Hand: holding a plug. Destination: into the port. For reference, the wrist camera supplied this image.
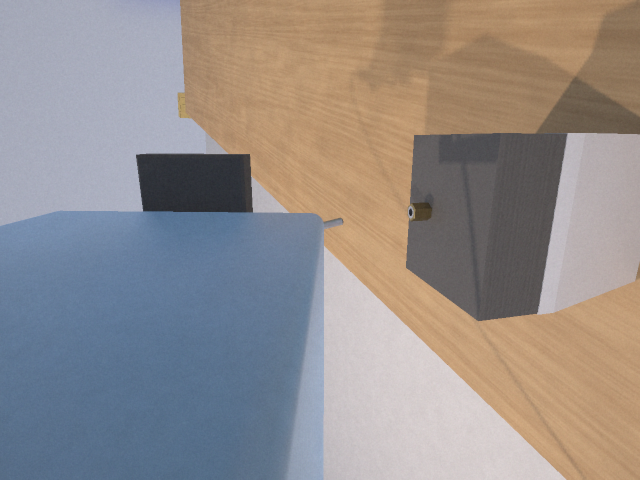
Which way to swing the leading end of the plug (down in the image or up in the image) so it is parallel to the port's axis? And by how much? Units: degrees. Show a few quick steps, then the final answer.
Leading end at (342, 220)
10 mm back along its center line: (324, 225)
If it were straight, that would be at (324, 221)
The difference has a component of 3.7 px down in the image
At about 1.9 px/mm, that's 3.7 / 1.9 = 1.9 mm
Its back end leans asin(1.9 / 10) = 11° that way, so its leading end points up in the image
=> Down, 11°
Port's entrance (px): (410, 212)
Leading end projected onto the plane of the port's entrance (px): (413, 217)
